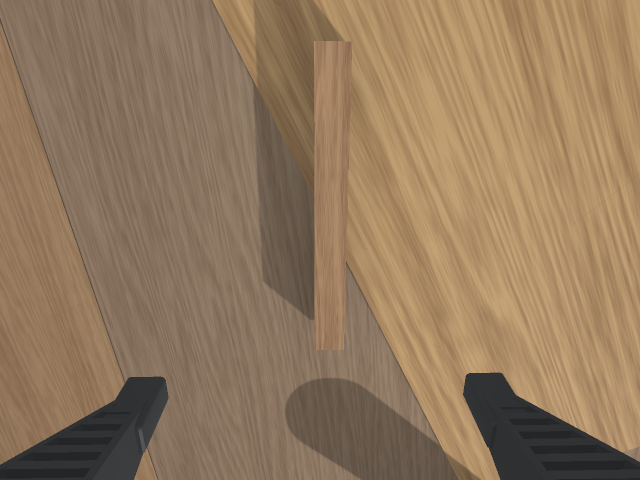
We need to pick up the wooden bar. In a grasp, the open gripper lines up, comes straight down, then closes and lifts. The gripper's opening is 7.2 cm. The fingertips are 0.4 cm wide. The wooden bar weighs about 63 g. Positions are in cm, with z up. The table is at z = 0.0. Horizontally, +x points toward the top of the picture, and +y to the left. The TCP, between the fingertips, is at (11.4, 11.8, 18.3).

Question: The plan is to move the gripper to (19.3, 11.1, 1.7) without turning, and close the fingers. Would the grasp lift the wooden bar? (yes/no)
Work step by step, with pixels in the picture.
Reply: Open fingertips: (260, 56) and (394, 56)
Their height above the table: 1.7 cm
Way in: clear.
The fingers overlap it by 1.2 cm from their tips.
Width at the pads: 1.8 cm
Once gripped, the pads press on it head-on.
Weight: about 63 g
Center of mass: (330, 208), 8.6 cm horizontally from the middle of where it's gripped
The pads can hold that.
Answer: yes
